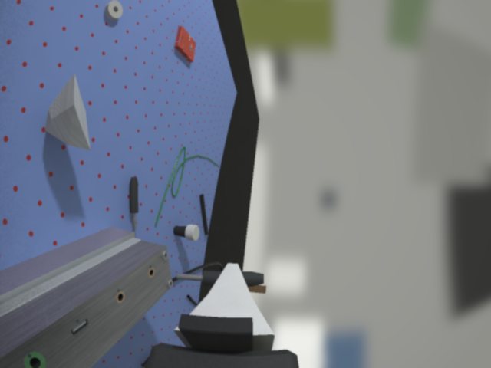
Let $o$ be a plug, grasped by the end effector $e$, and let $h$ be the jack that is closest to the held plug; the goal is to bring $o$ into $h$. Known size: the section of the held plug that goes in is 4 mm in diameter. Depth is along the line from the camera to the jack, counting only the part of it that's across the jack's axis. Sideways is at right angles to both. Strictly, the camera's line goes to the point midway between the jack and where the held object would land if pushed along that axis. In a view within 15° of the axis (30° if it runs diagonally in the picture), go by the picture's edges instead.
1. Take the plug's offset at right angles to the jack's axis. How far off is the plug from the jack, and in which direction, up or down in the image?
2.1 mm up

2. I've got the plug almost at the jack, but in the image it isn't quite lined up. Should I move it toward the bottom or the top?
bottom

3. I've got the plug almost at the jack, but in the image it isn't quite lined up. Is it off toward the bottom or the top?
top

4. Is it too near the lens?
Yes

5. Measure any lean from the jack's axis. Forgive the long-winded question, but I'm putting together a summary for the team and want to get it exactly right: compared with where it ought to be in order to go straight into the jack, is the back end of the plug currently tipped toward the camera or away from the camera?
Away

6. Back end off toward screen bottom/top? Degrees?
Toward screen top, 7°
